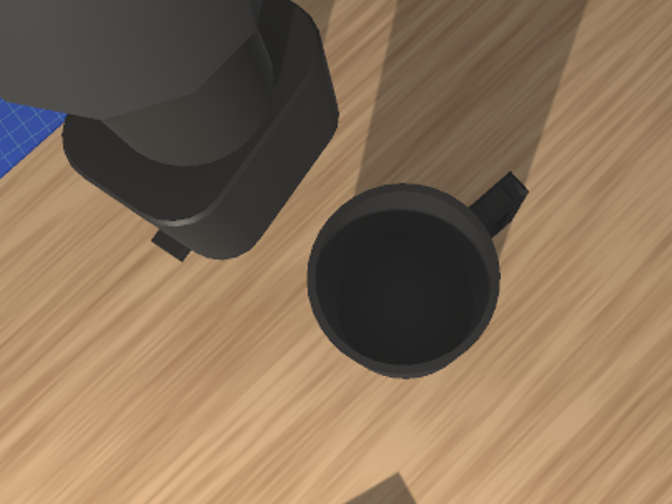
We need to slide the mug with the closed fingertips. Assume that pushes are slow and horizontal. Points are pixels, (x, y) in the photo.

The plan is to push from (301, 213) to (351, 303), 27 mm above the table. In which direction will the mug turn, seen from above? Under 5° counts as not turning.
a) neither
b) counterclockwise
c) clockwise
b
